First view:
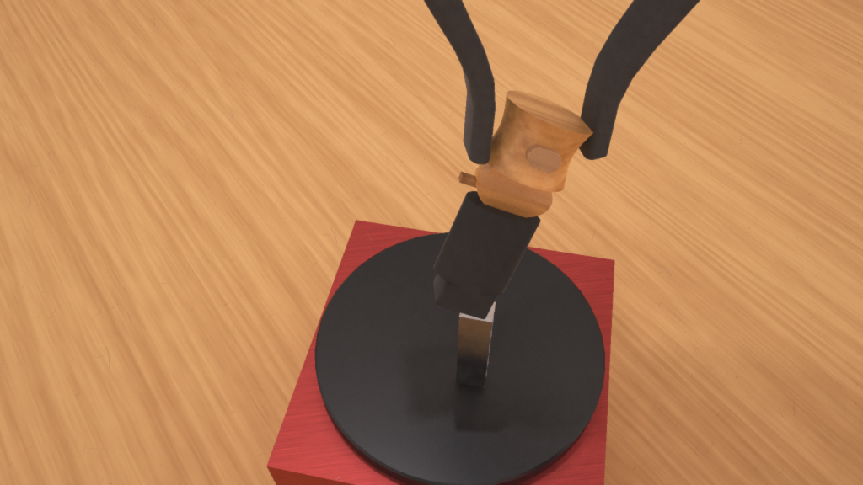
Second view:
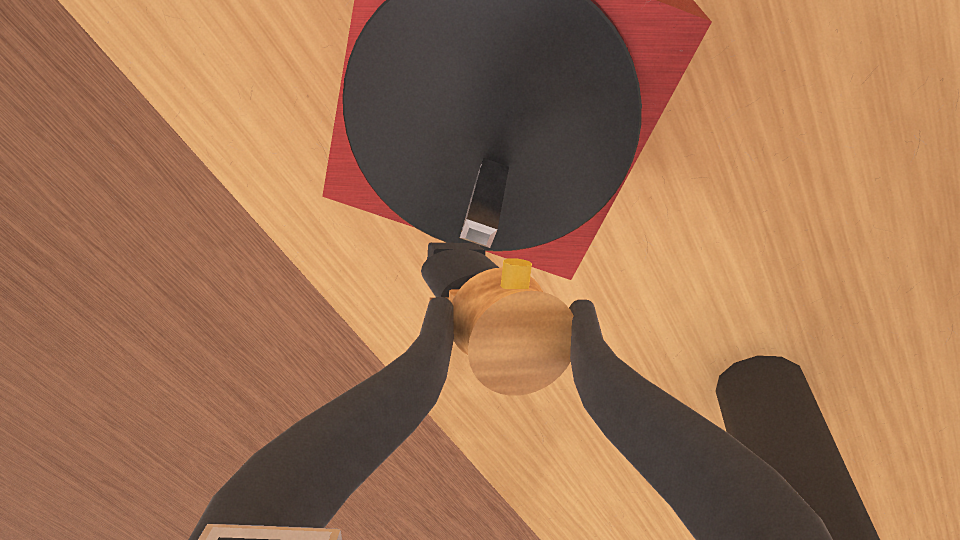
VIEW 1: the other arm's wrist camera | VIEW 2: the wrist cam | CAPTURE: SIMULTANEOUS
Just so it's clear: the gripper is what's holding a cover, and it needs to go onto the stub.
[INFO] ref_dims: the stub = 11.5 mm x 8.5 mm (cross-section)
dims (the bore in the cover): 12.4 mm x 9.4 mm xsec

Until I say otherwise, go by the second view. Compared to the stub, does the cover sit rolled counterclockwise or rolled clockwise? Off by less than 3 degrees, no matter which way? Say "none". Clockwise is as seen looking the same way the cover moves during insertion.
Counterclockwise
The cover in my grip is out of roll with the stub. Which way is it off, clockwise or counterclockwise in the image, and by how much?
Counterclockwise, by 10°.
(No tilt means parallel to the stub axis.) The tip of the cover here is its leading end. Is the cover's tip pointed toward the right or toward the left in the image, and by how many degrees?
Toward the left, 19°
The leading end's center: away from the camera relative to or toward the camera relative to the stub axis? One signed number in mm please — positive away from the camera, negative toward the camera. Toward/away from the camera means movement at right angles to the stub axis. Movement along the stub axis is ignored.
+6
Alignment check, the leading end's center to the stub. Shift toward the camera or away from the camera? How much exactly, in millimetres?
Toward, 6 mm
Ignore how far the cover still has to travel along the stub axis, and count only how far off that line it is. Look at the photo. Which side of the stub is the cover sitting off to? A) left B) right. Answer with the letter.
A
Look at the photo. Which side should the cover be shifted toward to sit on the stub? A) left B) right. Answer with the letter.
B
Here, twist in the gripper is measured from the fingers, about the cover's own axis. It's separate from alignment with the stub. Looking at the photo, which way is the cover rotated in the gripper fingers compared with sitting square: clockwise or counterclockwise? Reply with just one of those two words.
clockwise
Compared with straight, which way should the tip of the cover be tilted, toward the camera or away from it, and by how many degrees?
Toward the camera, 25°
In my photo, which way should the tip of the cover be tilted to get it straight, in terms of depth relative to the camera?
Toward the camera
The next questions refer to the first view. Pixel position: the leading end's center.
(458, 300)
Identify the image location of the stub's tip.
(477, 306)
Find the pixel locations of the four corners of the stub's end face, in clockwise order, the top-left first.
(467, 298), (490, 302), (487, 313), (465, 310)
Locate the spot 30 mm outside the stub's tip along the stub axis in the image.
(482, 253)
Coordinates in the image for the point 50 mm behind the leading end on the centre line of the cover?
(522, 169)
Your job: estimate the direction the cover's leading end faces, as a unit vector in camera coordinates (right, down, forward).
[-0.36, 0.82, 0.45]
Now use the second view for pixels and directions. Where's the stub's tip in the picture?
(477, 236)
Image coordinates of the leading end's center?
(451, 263)
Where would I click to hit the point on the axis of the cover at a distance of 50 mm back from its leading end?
(498, 315)
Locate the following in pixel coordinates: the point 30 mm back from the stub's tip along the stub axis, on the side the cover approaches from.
(465, 289)
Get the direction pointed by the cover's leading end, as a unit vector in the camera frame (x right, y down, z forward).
[-0.29, -0.28, 0.91]
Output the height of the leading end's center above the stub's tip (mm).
11 mm
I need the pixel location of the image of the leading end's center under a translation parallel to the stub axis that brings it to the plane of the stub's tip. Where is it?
(456, 245)
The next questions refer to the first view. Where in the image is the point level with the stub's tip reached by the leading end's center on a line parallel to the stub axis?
(457, 318)
